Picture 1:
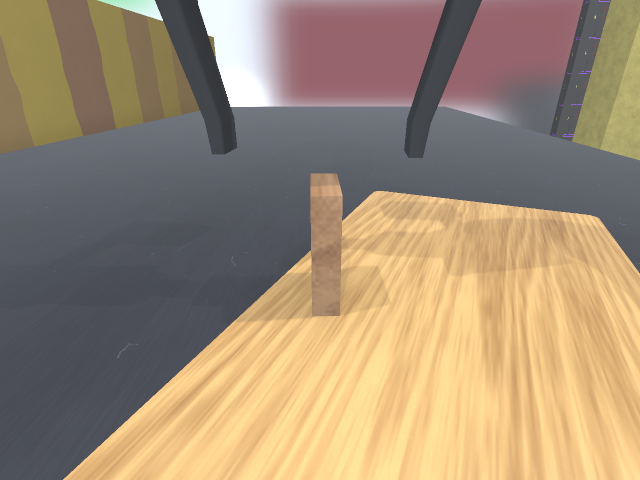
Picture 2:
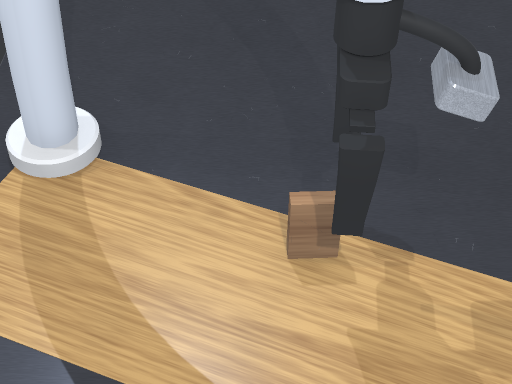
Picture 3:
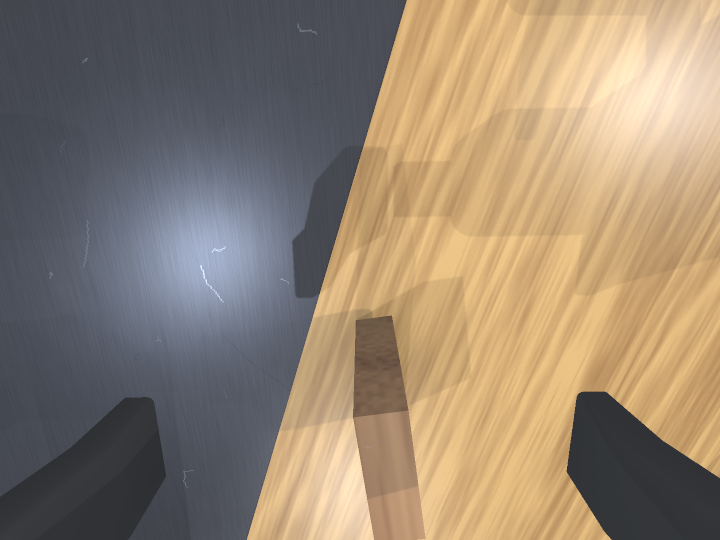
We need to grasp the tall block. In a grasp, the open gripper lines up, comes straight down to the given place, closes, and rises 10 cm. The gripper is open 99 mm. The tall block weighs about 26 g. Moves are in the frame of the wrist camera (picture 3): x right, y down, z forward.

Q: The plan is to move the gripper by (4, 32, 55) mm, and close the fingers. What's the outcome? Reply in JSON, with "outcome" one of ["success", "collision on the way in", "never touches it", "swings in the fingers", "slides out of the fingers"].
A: {"outcome": "success"}
